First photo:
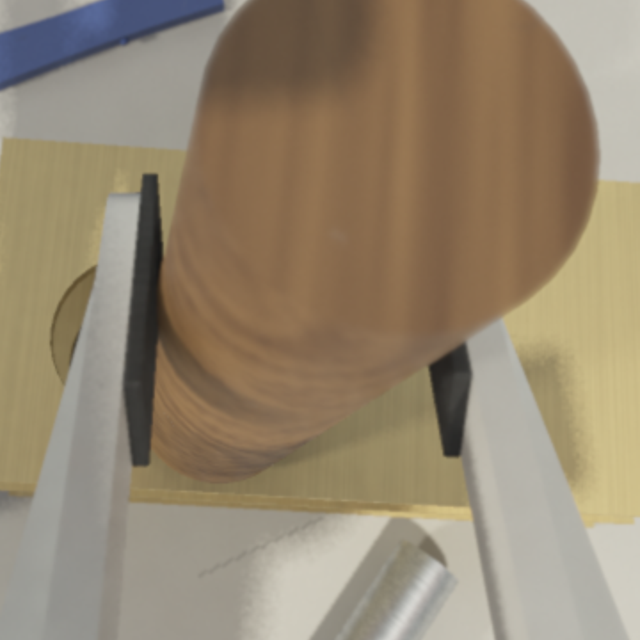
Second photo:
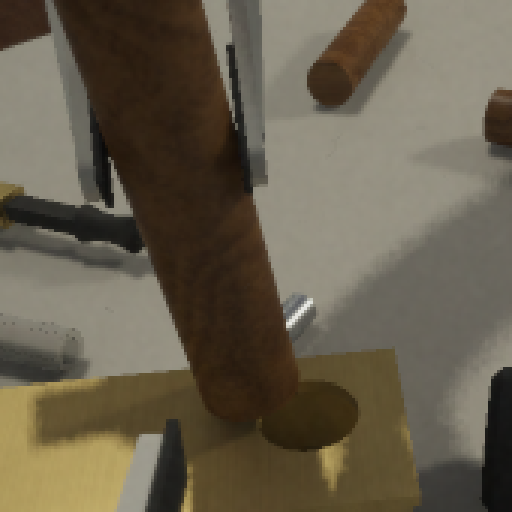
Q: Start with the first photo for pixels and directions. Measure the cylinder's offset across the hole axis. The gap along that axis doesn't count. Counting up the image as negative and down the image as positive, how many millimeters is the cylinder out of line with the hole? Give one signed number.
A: +8.0 mm
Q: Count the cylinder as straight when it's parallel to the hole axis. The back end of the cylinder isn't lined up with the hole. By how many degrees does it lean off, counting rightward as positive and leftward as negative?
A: +5°
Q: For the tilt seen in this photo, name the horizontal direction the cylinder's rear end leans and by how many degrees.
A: Right, 5°
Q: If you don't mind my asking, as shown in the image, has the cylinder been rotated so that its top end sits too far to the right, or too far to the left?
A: Its top end sits 5° too far to the right.
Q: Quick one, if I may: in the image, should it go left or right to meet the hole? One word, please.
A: left
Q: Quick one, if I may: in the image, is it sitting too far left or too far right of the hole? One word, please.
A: right
